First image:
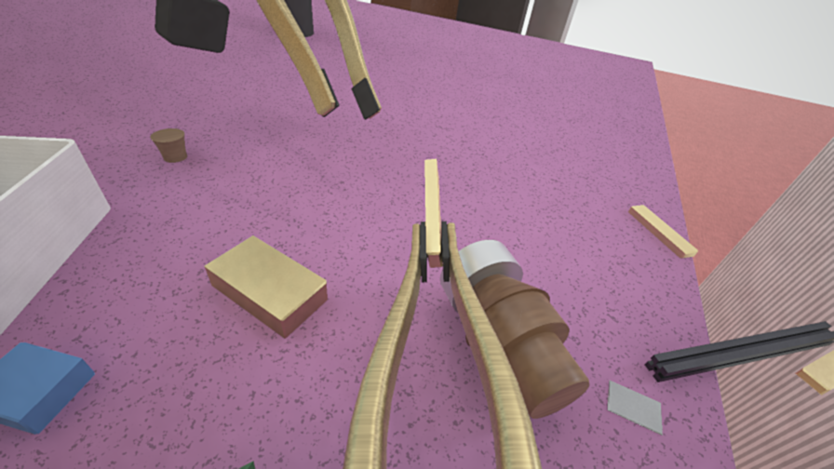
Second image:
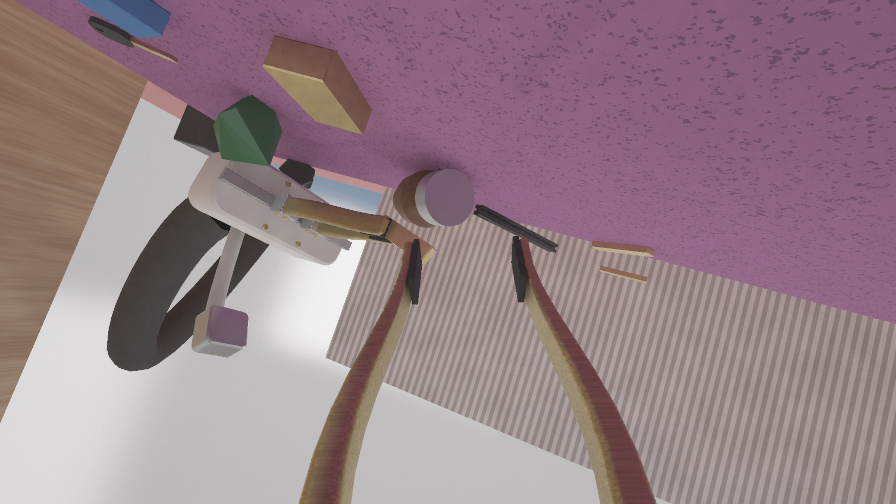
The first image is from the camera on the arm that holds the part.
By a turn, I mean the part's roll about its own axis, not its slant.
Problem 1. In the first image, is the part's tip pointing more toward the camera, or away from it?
Away

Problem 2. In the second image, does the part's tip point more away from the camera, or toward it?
Toward
